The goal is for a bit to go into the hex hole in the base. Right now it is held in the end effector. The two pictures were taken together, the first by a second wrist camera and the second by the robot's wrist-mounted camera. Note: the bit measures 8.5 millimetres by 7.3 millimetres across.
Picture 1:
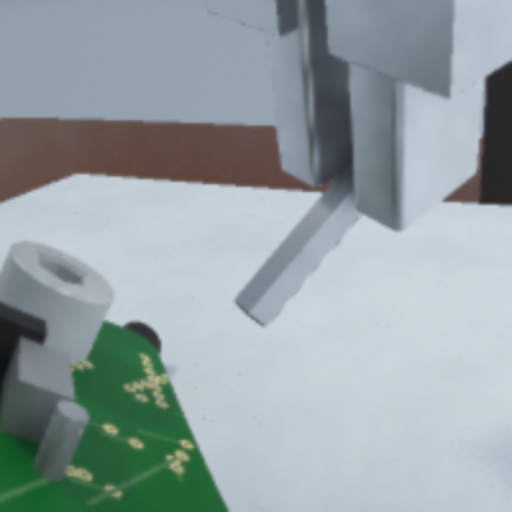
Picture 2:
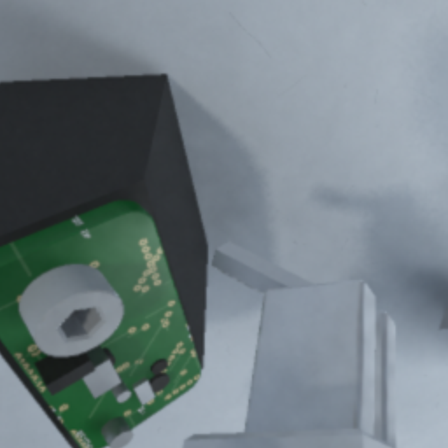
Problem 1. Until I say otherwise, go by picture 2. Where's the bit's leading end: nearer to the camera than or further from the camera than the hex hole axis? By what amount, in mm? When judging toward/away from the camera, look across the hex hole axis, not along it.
5 mm further

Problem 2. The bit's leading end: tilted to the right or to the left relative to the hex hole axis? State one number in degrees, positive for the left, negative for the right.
14.0

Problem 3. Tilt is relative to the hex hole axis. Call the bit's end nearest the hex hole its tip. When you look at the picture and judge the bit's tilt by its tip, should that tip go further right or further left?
The tip should go further right.

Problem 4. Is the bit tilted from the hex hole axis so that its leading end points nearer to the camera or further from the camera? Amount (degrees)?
2.4 degrees nearer

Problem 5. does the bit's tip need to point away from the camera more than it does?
yes
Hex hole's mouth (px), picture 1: (63, 269)
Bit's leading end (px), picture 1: (250, 314)
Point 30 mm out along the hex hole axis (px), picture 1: (150, 93)
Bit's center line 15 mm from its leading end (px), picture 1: (304, 249)
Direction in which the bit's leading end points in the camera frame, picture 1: [-0.63, 0.75, -0.18]
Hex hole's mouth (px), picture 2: (82, 324)
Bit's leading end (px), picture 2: (222, 255)
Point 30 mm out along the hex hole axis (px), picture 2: (141, 417)
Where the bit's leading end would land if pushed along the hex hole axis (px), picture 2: (214, 247)
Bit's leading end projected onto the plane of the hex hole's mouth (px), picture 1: (239, 334)
